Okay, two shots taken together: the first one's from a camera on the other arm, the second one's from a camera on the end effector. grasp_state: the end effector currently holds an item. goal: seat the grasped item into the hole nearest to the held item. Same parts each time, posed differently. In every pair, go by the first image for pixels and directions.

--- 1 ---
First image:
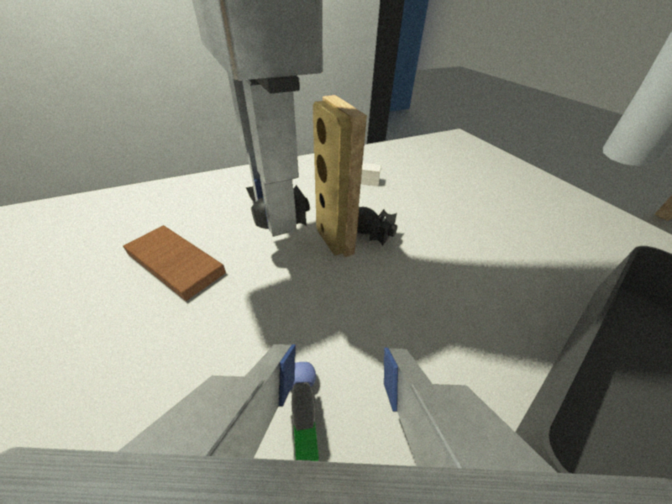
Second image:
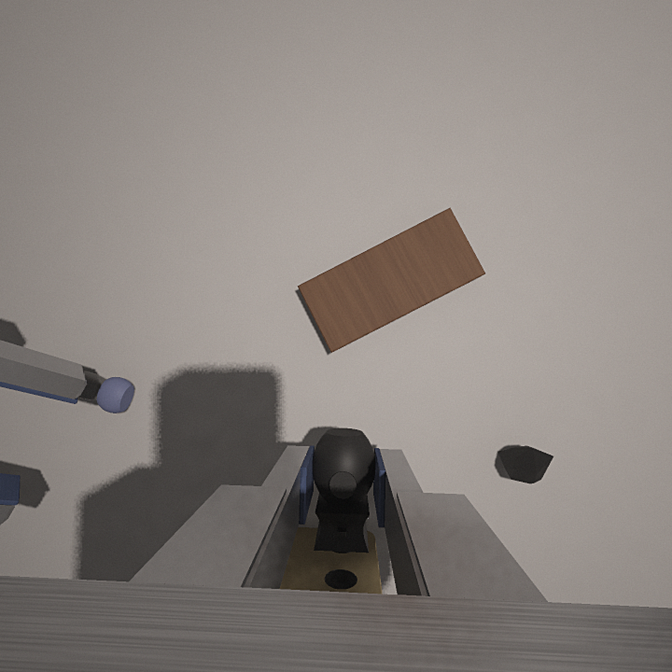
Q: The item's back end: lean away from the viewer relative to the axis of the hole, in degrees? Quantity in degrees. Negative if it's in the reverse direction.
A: 0
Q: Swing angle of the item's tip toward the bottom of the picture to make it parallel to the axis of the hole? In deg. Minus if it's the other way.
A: 0
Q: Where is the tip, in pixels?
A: (307, 204)
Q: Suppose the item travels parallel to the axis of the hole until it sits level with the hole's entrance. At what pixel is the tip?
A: (322, 200)

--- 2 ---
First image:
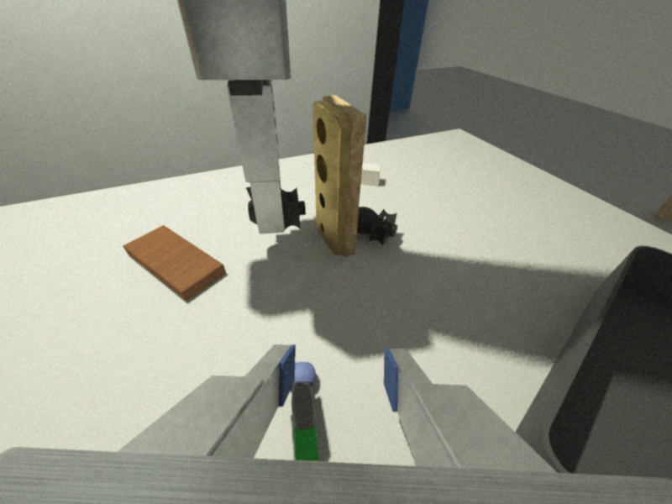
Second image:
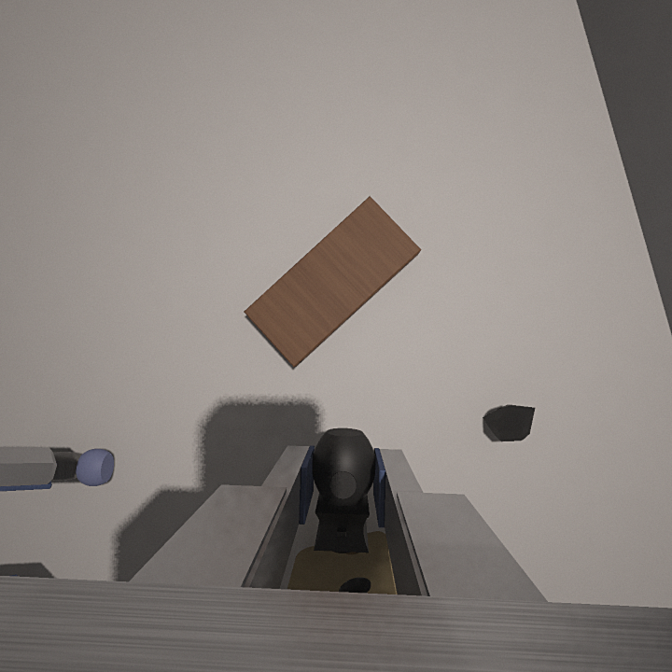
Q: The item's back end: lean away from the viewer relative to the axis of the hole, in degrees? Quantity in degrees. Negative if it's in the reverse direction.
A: 13
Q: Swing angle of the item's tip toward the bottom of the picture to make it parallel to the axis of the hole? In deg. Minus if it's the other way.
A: -9
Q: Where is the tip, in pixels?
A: (305, 207)
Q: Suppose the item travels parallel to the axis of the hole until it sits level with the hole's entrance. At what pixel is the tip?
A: (322, 203)

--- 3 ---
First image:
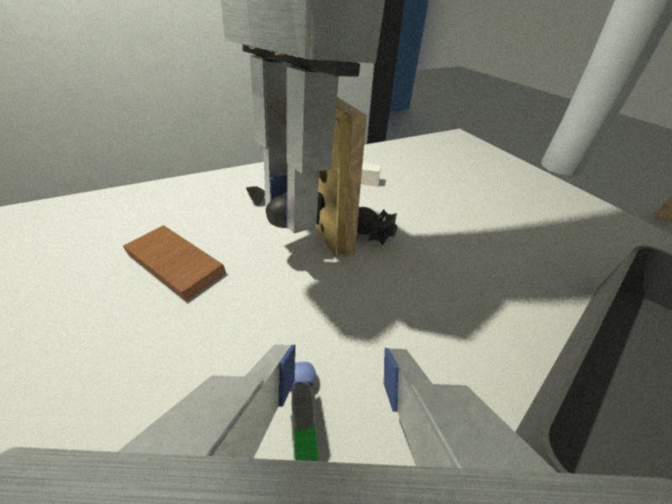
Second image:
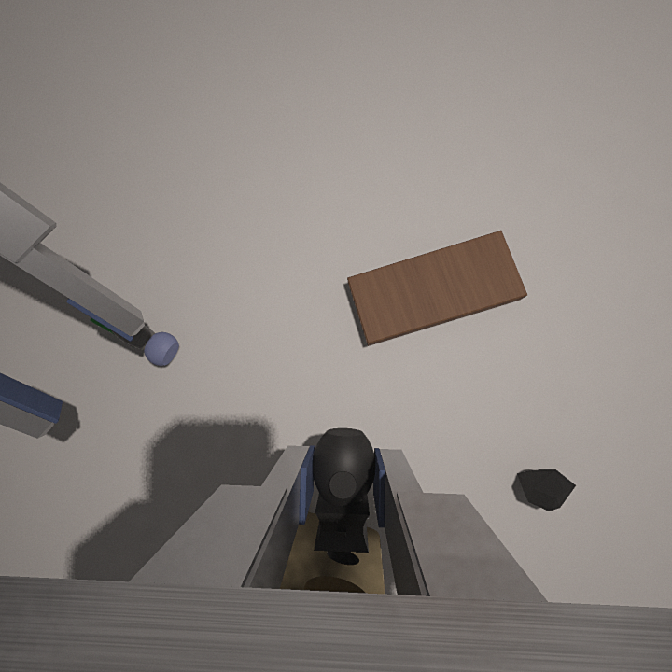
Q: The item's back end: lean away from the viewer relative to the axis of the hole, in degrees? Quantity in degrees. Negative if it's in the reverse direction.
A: -12
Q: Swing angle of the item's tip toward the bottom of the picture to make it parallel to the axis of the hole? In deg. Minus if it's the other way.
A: 0
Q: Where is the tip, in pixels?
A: (319, 203)
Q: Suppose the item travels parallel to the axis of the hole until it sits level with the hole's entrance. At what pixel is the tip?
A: (322, 202)

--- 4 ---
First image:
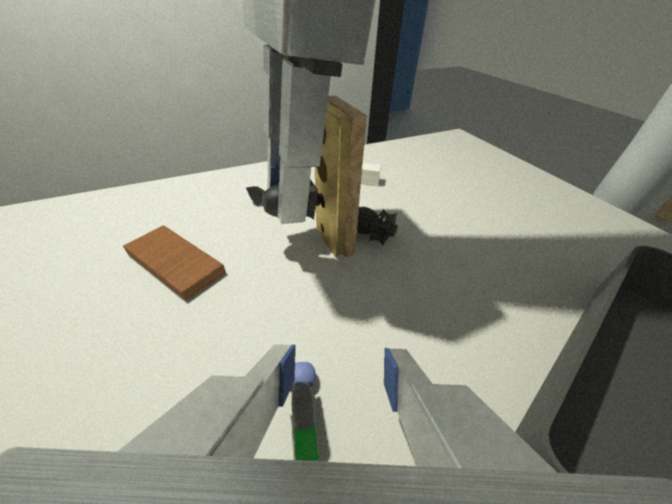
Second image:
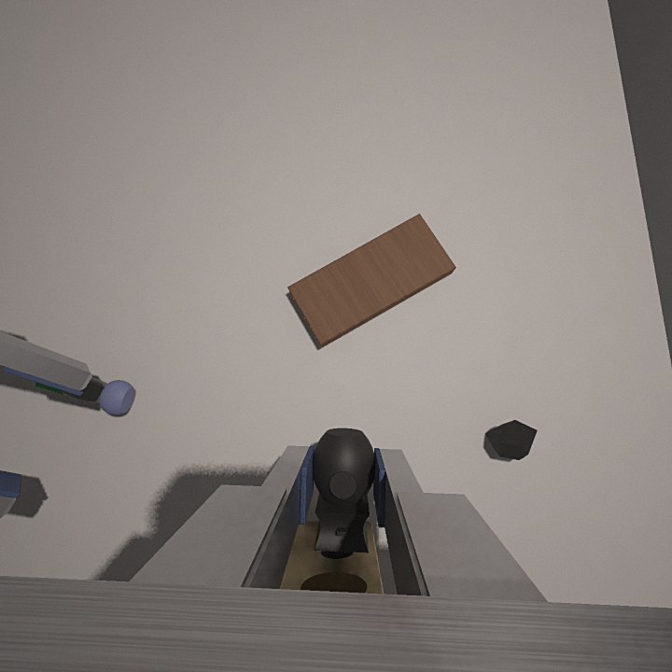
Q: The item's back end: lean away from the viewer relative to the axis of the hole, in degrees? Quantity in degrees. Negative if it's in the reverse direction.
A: -2
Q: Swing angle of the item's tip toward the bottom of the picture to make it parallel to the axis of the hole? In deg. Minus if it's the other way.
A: -9
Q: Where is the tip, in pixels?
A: (318, 199)
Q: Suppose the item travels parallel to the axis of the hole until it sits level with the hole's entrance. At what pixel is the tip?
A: (321, 198)
